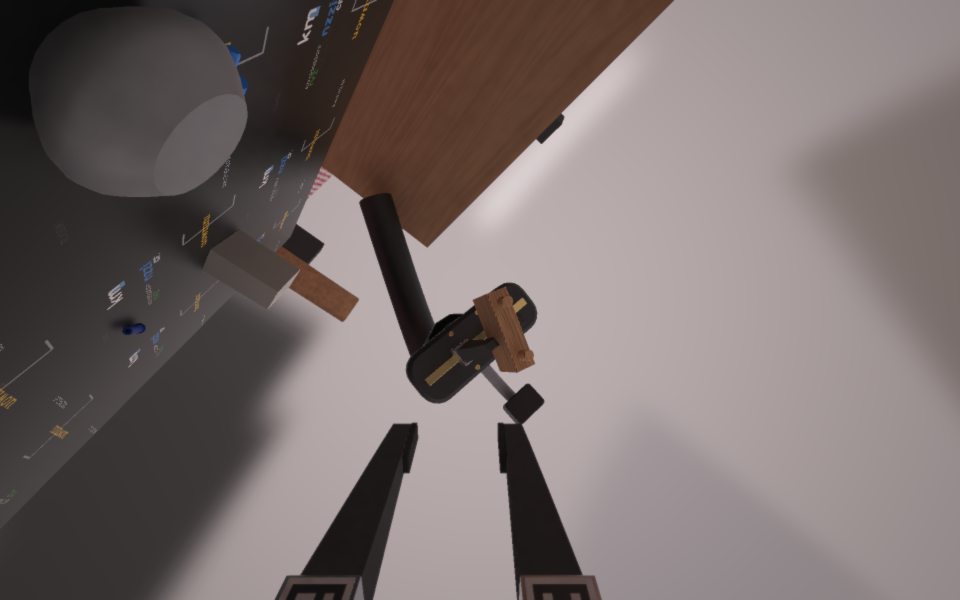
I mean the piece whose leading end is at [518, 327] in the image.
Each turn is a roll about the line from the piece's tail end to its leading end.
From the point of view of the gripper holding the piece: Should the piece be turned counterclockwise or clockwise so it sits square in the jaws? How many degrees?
17° clockwise
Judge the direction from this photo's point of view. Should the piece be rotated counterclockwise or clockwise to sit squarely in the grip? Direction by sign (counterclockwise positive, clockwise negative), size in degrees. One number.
17
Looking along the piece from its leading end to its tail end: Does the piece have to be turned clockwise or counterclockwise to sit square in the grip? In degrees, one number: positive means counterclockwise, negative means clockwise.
17
